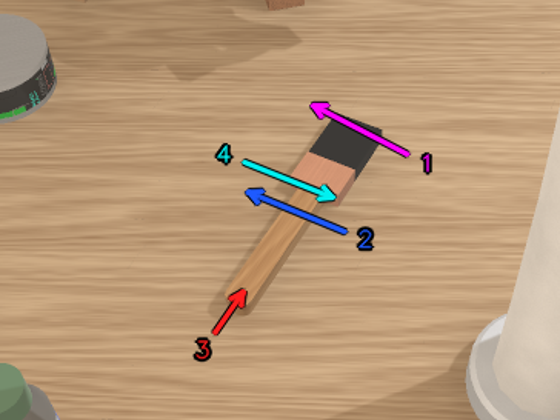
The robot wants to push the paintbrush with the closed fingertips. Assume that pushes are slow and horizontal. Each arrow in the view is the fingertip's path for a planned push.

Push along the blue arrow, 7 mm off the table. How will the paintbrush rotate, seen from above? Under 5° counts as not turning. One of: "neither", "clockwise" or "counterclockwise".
clockwise
